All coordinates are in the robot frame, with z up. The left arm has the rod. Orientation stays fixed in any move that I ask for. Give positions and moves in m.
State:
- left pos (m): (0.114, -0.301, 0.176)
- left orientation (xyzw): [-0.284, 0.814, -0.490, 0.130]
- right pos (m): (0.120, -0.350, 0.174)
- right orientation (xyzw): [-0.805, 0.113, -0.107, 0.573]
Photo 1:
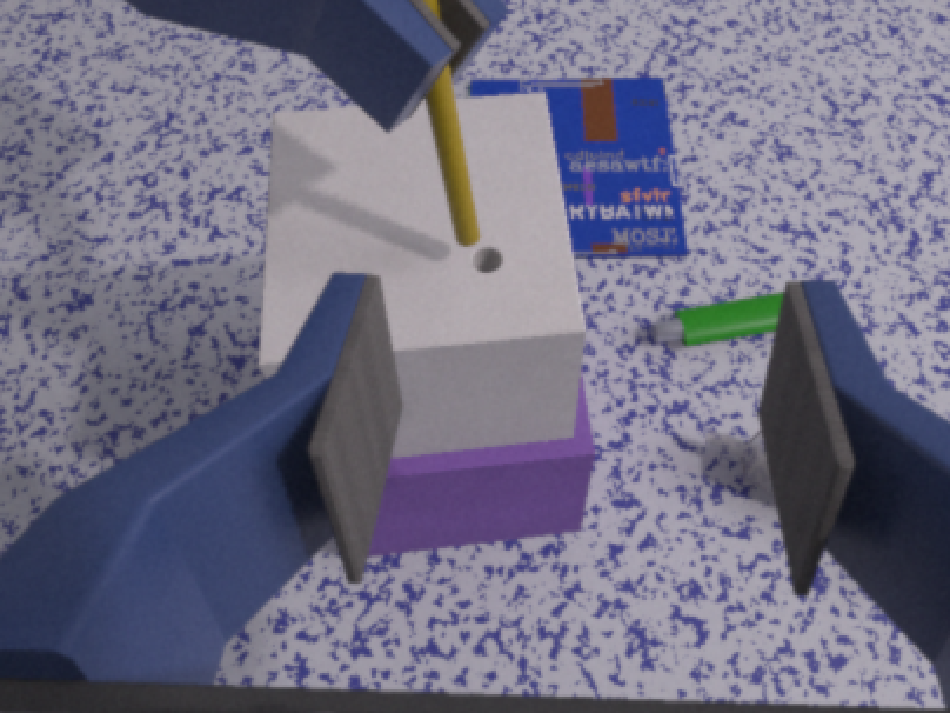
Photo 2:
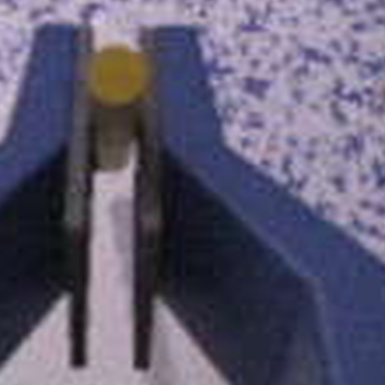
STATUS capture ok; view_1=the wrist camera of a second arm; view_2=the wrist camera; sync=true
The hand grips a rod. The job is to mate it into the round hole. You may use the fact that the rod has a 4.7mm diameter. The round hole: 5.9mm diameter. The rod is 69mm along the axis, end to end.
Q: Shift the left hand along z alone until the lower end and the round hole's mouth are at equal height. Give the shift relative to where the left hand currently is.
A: (0.000, 0.000, -0.008)
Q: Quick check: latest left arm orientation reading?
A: [-0.284, 0.814, -0.490, 0.130]
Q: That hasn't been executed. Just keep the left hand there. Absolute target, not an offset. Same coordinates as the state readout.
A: (0.114, -0.301, 0.176)
